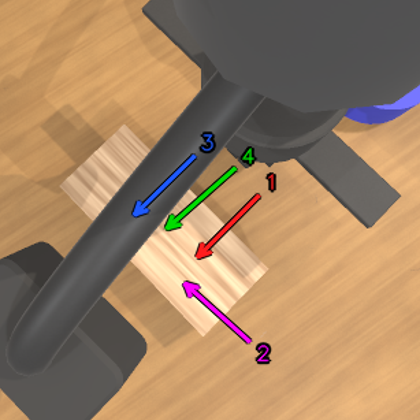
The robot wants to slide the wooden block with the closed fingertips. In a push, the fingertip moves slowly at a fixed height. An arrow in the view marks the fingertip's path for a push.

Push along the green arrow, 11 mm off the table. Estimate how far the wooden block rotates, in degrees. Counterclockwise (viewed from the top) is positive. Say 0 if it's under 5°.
0
